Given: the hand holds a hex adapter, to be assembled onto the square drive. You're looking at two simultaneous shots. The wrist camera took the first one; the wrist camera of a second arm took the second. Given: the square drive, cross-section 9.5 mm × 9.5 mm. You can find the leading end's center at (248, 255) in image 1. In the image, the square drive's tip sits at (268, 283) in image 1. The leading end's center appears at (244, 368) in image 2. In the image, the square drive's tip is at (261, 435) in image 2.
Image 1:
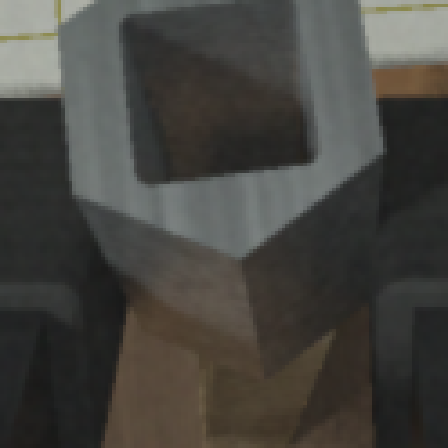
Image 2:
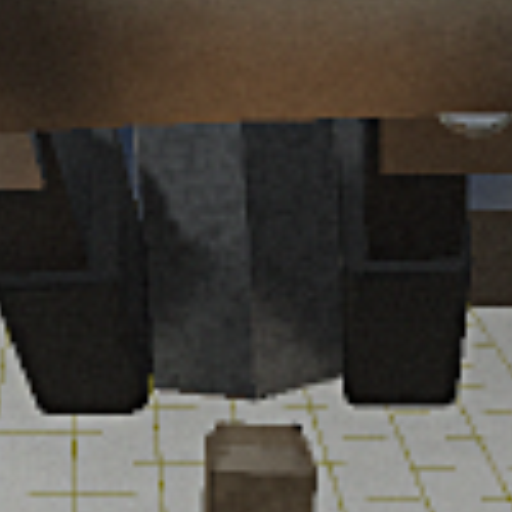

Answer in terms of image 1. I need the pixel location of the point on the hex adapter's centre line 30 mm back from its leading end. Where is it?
(223, 117)
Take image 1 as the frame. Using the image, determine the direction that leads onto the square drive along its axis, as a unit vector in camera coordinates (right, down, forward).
[-0.08, 0.30, 0.95]
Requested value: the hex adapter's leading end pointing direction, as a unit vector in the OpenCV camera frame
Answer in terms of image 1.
[0.01, 0.30, 0.95]
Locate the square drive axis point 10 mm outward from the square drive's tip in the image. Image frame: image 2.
(266, 328)
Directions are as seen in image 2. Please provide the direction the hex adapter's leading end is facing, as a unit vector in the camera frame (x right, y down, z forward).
[0.09, 0.89, 0.44]
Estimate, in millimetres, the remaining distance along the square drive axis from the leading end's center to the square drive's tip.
6.0 mm
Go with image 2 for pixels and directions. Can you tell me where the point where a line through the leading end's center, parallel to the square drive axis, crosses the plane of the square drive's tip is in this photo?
(241, 431)
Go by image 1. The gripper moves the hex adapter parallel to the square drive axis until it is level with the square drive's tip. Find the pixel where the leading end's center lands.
(246, 276)
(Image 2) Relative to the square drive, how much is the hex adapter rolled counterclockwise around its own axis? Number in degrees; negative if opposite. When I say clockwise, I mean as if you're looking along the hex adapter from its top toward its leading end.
1
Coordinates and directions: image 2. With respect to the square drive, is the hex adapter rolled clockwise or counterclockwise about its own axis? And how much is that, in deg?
Counterclockwise, 1°
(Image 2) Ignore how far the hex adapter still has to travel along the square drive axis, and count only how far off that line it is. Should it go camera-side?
Yes.
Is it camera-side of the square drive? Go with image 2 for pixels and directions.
No.
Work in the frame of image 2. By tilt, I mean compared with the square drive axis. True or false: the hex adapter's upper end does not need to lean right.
false
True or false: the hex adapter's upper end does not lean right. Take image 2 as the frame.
true
